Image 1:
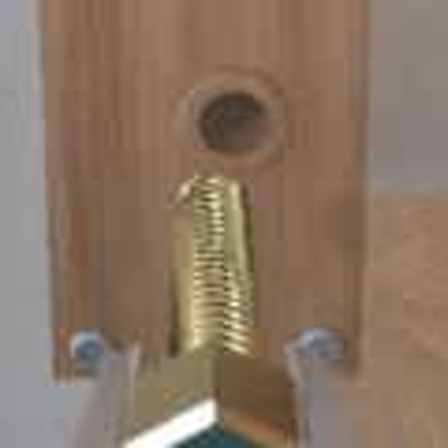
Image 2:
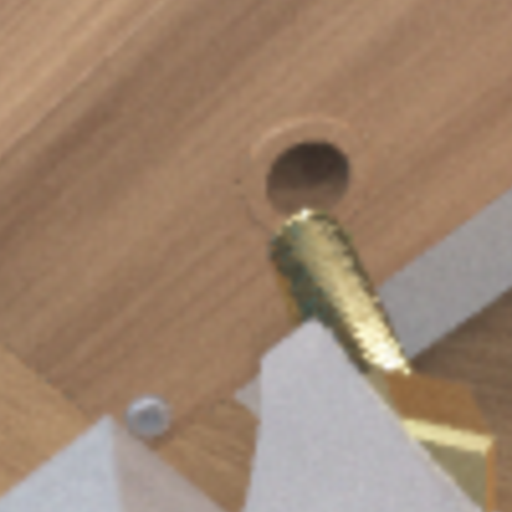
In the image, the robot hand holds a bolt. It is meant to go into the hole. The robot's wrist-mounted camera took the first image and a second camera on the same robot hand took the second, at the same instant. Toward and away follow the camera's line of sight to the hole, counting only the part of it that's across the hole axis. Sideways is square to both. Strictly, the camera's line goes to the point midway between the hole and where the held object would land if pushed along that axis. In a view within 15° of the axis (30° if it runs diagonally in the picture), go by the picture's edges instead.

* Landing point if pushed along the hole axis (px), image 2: [280, 175]
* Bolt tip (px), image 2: [308, 245]
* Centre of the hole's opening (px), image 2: [308, 181]
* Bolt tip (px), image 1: [214, 202]
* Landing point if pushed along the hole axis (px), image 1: [213, 137]
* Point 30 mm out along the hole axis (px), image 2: [379, 339]

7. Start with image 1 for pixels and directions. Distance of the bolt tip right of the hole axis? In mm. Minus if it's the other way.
-3

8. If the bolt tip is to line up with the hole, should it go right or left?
Right
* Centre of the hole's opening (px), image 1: [233, 124]
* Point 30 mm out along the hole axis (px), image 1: [242, 275]
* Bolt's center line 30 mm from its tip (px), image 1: [213, 417]

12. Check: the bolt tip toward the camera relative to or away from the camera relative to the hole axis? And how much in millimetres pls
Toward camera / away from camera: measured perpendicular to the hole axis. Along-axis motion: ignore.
Away, 2 mm

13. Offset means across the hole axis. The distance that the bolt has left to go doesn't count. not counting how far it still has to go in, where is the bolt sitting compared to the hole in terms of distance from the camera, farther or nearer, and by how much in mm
farther, 2 mm
